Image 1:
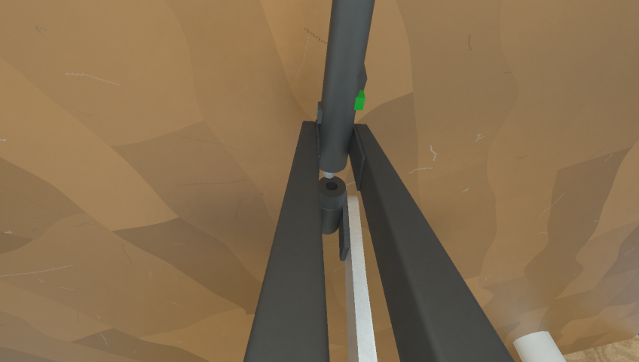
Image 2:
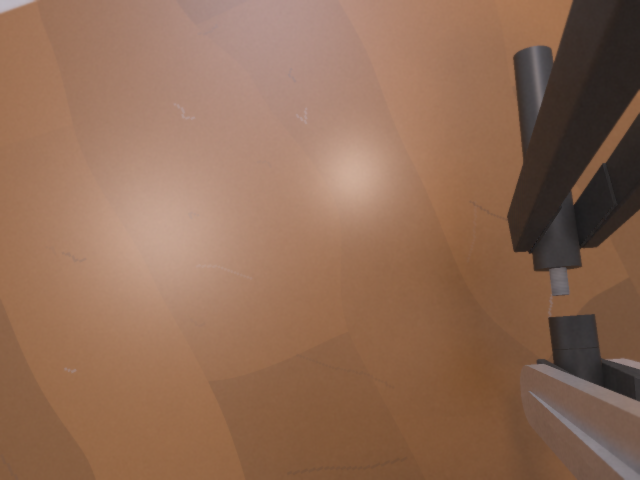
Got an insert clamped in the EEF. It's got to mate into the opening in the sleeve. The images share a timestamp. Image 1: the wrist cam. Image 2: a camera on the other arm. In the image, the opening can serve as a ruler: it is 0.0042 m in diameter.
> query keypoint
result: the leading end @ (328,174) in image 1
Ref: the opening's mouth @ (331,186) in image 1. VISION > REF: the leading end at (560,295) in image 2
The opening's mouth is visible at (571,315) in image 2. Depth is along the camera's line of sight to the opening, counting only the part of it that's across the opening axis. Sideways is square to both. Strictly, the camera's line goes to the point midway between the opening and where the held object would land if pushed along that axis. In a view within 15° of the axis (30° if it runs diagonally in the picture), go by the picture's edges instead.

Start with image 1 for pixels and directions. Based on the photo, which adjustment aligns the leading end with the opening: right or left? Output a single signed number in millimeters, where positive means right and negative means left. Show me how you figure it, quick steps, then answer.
Leading end at (328,174), opening at (331,186)
Gap along the axis ≈ 5.0 mm
Pushed straight in, it lands at (327,183)
Its miss has a component of 4.3 px left
Scale that way ≈ 2.78 px/mm
Offset = 4.3 / 2.78 = 1.5 mm
So: 1.5

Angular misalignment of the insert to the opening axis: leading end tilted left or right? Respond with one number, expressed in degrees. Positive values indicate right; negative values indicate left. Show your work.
Leading end at (328,174)
50 mm back along its center line: (349,29)
If it were straight, that would be at (346,30)
The difference has a component of 2.5 px right
At about 4.21 px/mm, that's 2.5 / 4.21 = 0.6 mm
Its tail end leans asin(0.6 / 50) = 1° that way, so its leading end points left
So: -1
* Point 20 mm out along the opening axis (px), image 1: (337,144)
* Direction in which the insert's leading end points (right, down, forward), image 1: [-0.08, 0.67, 0.73]
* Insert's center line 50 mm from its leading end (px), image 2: (537,96)
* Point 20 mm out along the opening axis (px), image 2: (560,231)
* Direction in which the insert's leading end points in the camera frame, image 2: [0.05, 0.99, -0.16]
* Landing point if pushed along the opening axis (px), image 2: (563,316)
